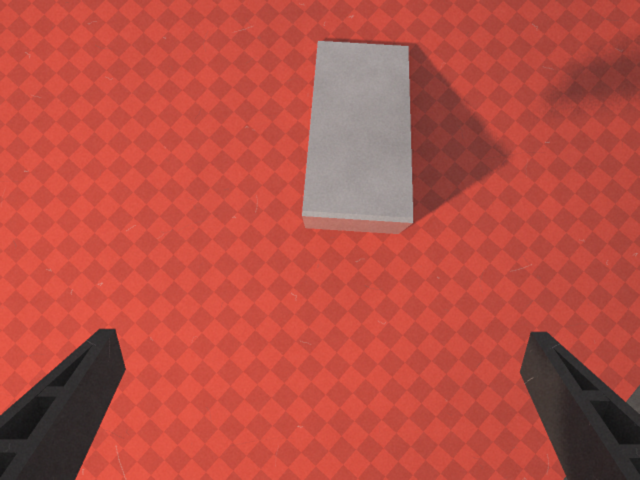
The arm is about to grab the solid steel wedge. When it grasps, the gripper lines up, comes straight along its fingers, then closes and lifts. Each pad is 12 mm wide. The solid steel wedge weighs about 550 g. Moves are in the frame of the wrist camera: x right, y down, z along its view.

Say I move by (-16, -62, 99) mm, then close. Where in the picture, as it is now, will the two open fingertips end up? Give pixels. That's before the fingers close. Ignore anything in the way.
(178, 154) and (389, 155)

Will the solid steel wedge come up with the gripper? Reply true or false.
false

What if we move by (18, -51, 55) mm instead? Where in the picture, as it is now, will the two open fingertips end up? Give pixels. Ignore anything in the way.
(240, 161) and (508, 162)

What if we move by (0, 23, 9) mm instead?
(136, 433) and (508, 436)
